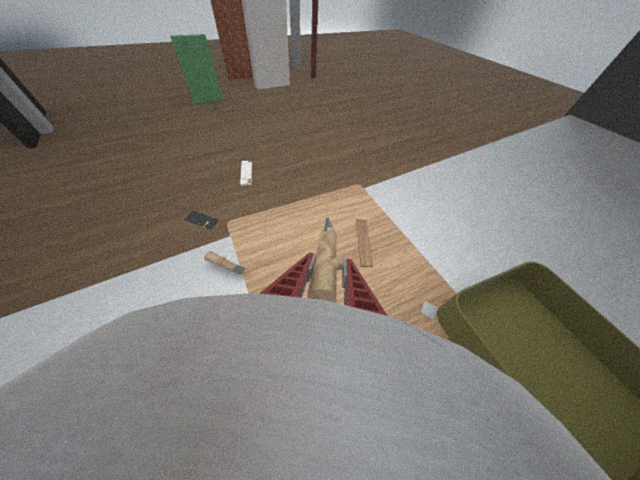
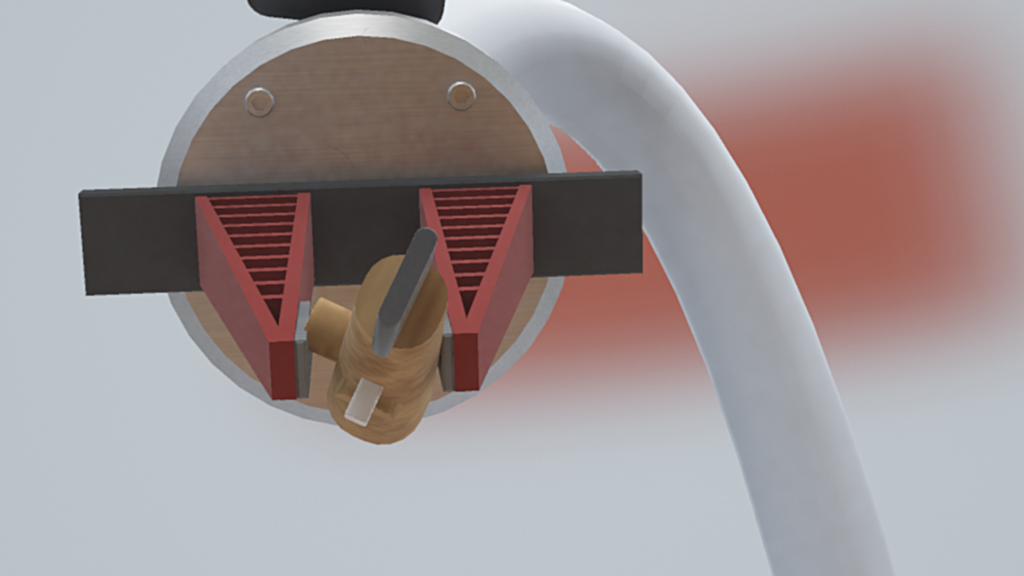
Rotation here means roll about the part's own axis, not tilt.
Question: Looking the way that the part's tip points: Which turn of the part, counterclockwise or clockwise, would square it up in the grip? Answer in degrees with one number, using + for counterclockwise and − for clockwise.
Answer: -27

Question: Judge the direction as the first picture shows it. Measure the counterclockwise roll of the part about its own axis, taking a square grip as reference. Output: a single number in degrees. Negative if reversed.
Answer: 27
